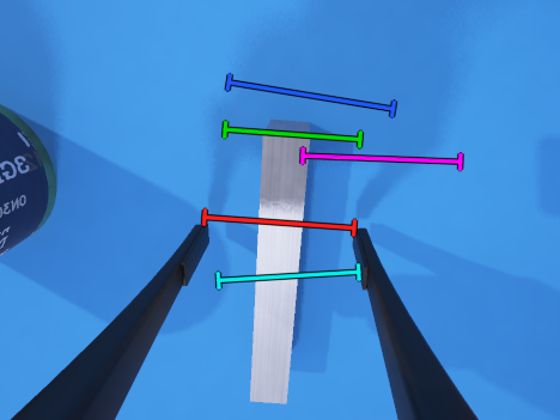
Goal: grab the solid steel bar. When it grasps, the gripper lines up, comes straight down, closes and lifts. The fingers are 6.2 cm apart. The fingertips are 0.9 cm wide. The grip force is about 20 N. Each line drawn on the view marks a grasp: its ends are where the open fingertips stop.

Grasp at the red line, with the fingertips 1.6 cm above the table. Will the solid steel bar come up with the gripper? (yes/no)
yes
